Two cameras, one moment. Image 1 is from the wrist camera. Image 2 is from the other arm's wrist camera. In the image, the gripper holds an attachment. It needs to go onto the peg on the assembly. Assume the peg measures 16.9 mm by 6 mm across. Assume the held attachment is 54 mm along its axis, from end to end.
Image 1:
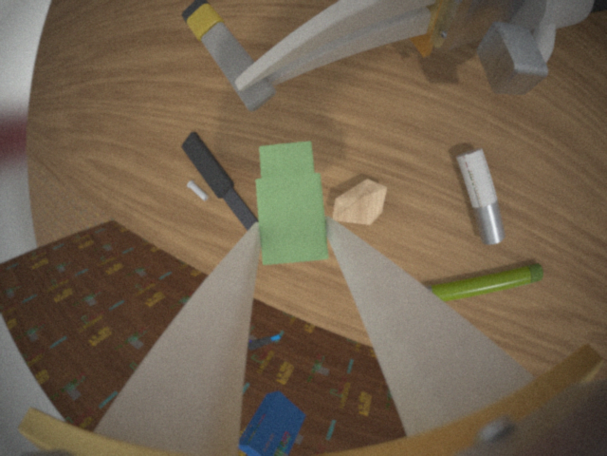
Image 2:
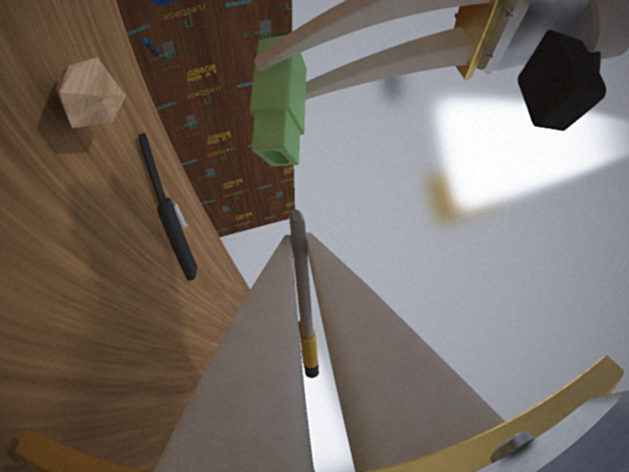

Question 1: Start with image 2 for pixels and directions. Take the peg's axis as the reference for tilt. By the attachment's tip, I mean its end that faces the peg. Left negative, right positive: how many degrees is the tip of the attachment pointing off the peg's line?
-7°
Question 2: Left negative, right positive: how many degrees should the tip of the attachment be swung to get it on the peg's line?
7°
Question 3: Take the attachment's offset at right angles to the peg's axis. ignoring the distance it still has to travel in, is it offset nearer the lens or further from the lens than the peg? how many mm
further from the lens, 4.5 mm
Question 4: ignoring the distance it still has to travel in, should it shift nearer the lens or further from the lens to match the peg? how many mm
nearer the lens, 4.5 mm
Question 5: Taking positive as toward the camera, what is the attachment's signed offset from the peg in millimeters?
-4.5 mm
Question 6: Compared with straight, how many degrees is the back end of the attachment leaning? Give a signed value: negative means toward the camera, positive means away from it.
+26°
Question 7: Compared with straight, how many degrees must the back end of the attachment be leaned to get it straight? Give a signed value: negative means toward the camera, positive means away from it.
-26°
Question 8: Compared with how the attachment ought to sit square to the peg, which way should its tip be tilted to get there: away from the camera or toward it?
Away from the camera
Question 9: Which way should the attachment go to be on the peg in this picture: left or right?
right
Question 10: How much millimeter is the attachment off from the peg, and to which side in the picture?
5.9 mm to the left
